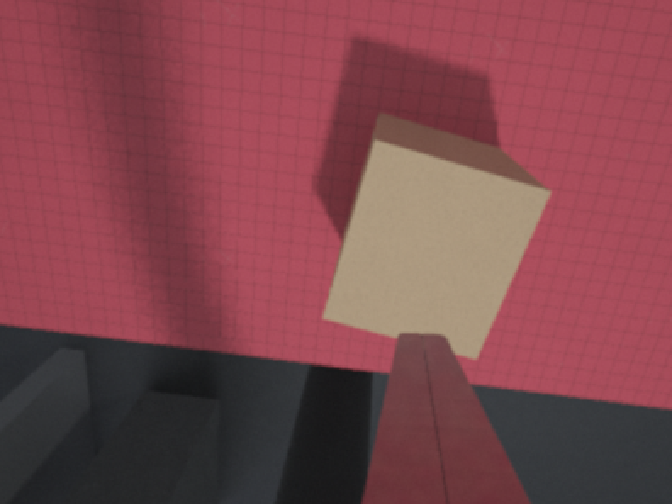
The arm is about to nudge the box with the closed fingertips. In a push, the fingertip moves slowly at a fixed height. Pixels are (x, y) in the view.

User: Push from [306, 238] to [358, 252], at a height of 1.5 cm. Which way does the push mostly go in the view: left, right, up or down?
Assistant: right

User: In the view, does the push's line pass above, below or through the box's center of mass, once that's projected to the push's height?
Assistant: Below it

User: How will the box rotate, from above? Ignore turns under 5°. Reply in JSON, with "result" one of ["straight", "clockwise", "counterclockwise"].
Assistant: {"result": "counterclockwise"}
